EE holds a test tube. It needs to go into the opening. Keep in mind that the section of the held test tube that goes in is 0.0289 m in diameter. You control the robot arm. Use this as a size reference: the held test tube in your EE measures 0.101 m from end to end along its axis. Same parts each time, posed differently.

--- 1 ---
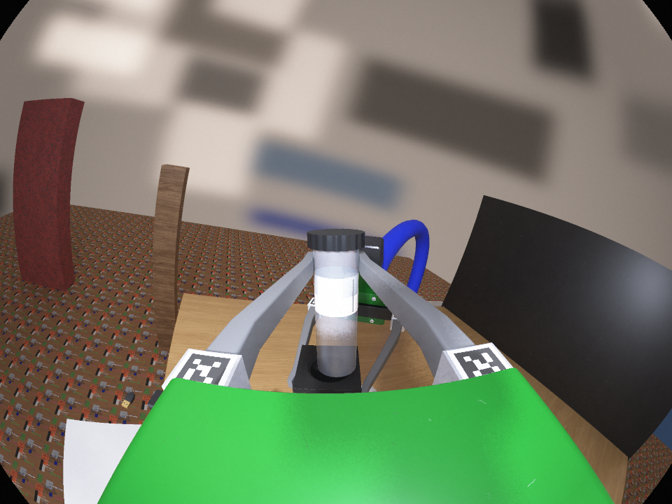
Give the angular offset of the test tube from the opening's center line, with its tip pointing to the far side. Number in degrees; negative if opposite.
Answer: -4.3
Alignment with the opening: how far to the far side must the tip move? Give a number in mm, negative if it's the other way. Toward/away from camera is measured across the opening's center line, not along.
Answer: 2
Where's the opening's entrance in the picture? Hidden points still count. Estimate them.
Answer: [329, 366]
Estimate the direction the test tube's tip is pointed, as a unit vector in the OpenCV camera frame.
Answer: [0.01, 0.98, 0.20]

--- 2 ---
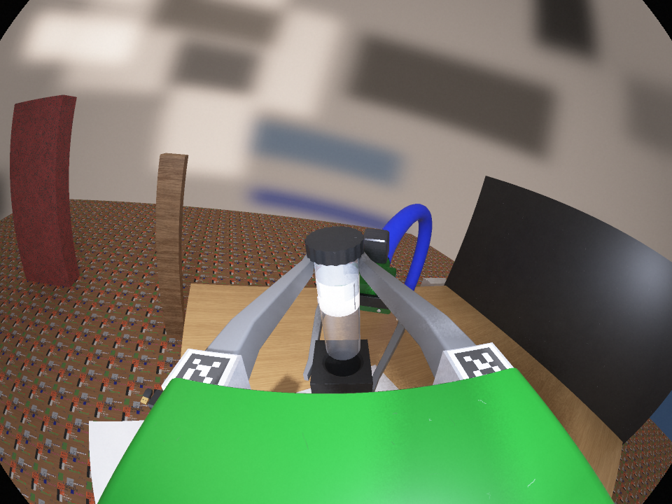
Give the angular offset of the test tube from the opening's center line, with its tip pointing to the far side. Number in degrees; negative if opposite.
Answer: 7.1
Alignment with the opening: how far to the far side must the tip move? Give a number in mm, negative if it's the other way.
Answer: -8
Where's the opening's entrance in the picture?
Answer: [342, 361]
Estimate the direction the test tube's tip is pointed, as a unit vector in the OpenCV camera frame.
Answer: [0.07, 0.88, 0.47]

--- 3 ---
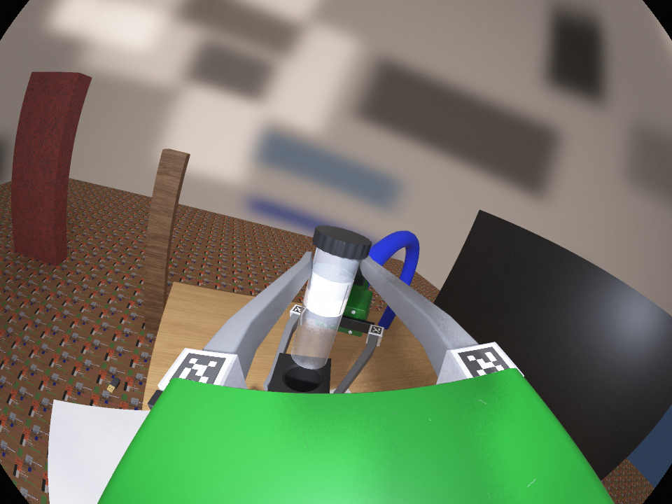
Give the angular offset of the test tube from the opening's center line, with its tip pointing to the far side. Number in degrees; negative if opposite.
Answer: 1.3
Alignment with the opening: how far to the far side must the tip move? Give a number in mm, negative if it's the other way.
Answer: -1
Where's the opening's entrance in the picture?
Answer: [302, 377]
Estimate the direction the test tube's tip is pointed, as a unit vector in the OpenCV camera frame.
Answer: [-0.26, 0.92, 0.29]

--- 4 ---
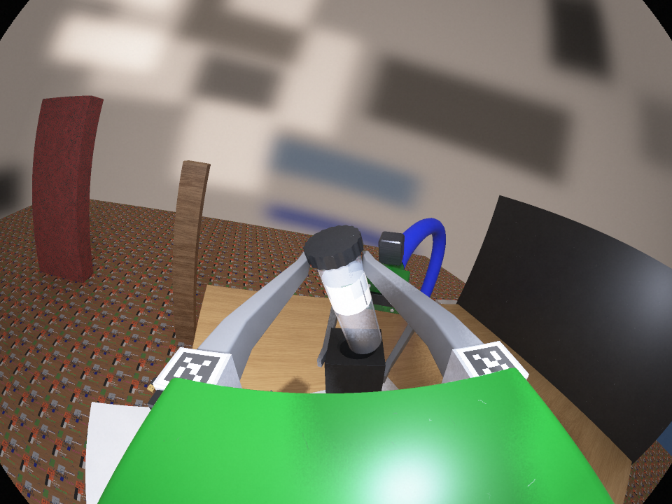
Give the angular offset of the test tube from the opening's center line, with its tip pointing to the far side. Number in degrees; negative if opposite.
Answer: 17.0
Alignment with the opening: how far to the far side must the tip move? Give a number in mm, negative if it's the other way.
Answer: 1
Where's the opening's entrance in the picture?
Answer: [357, 346]
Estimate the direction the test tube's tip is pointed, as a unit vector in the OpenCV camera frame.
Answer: [0.27, 0.82, 0.51]
